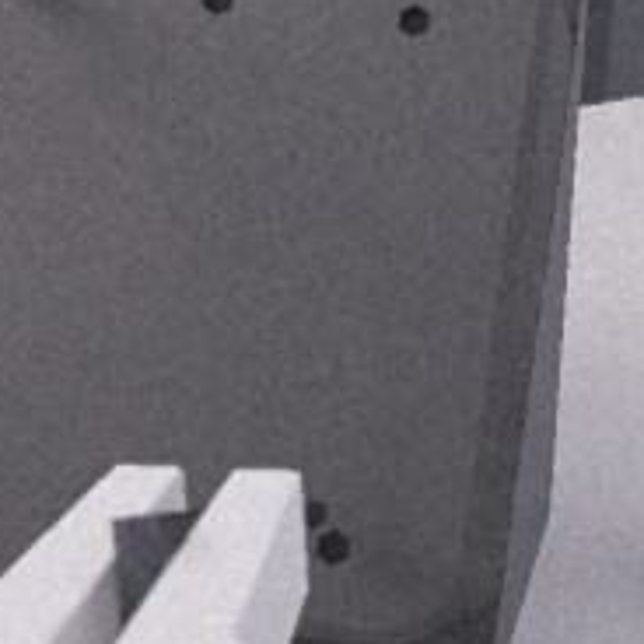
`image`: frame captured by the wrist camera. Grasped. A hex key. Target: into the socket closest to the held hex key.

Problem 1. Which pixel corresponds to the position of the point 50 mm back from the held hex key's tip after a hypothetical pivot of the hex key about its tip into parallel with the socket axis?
(156, 494)
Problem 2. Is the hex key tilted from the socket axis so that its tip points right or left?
Left
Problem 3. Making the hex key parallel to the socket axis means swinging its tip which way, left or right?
Right
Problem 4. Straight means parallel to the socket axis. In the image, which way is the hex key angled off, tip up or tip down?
Tip up
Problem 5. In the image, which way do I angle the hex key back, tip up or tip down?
Tip down
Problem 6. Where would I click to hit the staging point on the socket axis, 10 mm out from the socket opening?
(311, 546)
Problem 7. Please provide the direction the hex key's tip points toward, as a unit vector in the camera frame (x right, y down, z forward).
[-0.03, 0.10, 0.99]
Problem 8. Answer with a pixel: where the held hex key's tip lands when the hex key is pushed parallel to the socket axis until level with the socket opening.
(328, 515)
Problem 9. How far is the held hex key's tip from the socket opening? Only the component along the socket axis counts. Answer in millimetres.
Unclear from nearly end-on: about 0 to 9 mm. A look from the side would help.
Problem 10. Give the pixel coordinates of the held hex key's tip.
(314, 513)
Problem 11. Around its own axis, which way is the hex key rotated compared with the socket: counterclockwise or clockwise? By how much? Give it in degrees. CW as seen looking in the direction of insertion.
Can't tell exactly from this view: somewhere between 4 deg clockwise and 24 deg counterclockwise. I'd look again from closer, or from another side.
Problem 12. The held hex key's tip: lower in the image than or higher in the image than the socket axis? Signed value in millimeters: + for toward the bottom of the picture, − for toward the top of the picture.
-3.5
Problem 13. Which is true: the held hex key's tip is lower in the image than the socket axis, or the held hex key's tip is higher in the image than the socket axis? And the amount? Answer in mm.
Higher, 3.5 mm
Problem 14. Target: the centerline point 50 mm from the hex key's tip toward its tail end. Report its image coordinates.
(175, 532)
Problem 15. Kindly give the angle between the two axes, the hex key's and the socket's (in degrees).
4 deg
